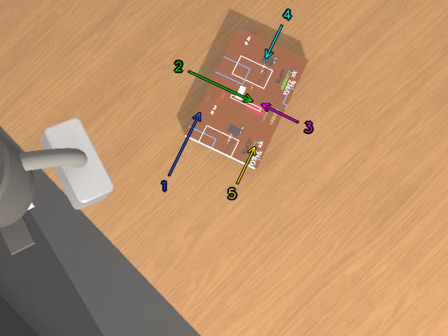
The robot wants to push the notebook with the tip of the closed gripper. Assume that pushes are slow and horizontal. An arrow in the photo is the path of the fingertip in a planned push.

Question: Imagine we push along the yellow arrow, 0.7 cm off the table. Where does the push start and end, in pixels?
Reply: From (237, 183) to (254, 147)

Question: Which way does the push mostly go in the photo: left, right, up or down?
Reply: up

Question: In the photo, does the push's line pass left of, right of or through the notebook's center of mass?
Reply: Right of it

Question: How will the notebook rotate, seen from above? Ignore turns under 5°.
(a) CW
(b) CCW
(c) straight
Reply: b
